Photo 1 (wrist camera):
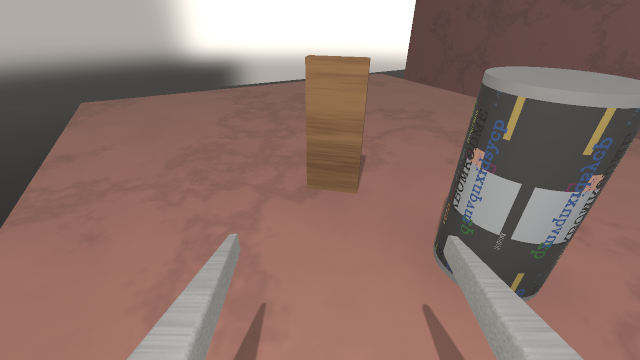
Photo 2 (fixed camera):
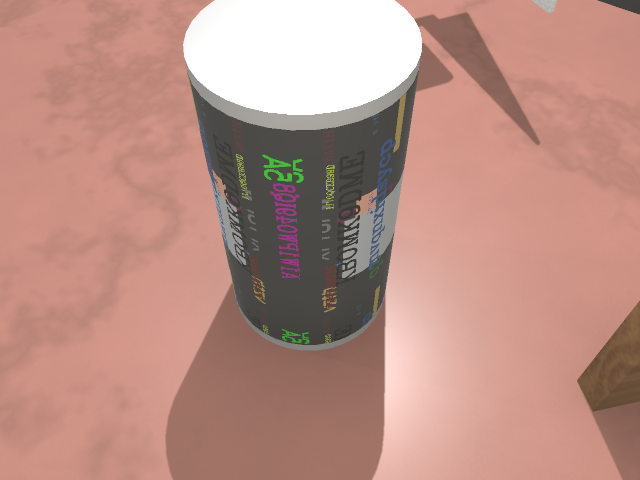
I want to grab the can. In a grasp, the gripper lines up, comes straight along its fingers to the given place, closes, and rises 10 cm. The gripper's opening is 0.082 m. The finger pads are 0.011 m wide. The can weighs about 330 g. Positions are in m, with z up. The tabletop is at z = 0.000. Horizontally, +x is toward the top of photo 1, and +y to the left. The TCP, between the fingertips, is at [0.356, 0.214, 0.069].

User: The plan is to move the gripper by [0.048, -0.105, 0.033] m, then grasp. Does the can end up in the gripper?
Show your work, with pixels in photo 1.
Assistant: Open fingertips: [471, 124] and [639, 126]
Their height above the table: 0.101 m
Way in: clear.
The fingers overlap it by 0.025 m from their tips.
Width at the pads: 0.063 m
Once gripped, the pads press on it about 15° from head-on.
Weight: about 330 g
Center of mass: [515, 187]
The pads can hold that.
Answer: Yes.
